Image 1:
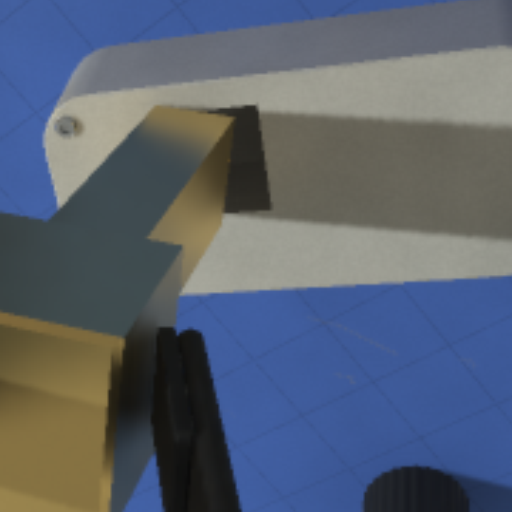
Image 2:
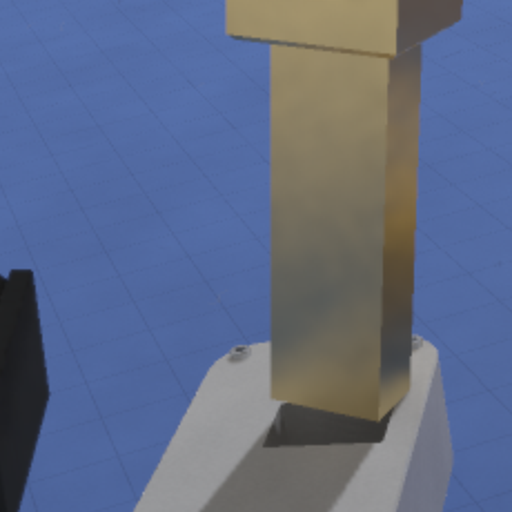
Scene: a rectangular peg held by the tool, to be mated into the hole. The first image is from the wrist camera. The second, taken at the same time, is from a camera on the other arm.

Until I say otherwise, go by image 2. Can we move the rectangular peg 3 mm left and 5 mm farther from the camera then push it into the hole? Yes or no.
No. That move goes the wrong way. Tilt the rectangular peg's tail end 10 degrees left, pivoting on its tip. Twist it 13 degrees counterclockwise, as seen from its tail end. Move the rectangular peg 3 mm left and 5 mm closer to the camera. Then slide it straight in.
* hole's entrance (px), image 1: (222, 162)
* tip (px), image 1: (189, 165)
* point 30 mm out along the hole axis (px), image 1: (200, 248)
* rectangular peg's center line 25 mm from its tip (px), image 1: (152, 215)
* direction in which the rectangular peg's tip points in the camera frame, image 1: [0.36, -0.45, 0.82]
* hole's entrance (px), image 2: (330, 422)
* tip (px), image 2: (340, 393)
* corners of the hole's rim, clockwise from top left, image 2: (280, 403), (396, 397), (383, 442), (261, 447)
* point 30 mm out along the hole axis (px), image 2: (301, 267)
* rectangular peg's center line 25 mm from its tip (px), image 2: (343, 262)
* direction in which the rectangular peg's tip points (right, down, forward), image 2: [-0.02, 0.93, 0.37]
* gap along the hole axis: 2 mm
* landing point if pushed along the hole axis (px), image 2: (342, 405)
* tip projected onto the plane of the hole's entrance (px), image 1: (191, 159)

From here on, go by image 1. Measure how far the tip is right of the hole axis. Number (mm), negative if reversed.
-6

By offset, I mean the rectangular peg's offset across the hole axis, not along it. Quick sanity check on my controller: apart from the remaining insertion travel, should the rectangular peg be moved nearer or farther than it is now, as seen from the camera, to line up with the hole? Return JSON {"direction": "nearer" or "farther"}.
{"direction": "nearer"}

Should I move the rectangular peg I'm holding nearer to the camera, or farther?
I should move it nearer.
